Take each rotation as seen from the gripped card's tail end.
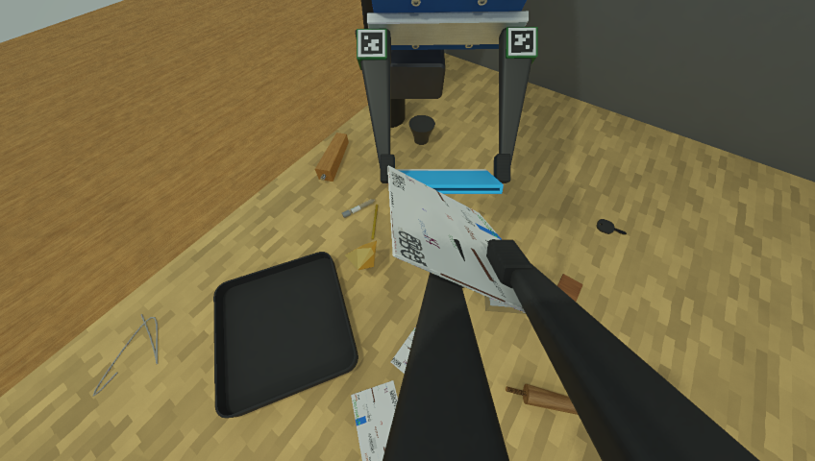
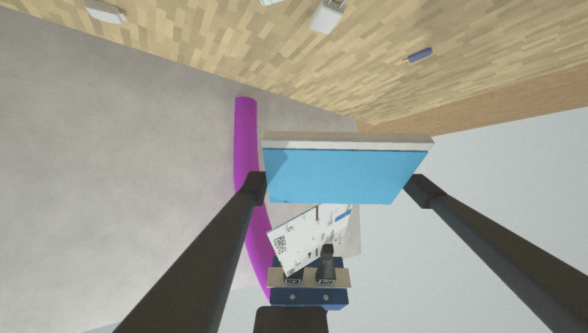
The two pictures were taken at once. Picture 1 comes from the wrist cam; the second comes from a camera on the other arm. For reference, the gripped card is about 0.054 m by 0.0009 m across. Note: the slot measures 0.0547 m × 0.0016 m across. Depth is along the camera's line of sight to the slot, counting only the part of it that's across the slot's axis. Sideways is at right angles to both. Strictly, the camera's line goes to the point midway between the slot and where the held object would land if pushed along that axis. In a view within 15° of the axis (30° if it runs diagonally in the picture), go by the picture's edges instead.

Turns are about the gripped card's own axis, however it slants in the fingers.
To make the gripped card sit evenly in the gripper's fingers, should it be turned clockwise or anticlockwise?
anticlockwise

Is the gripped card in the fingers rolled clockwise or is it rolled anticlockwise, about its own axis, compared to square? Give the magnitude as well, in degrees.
clockwise, 29°
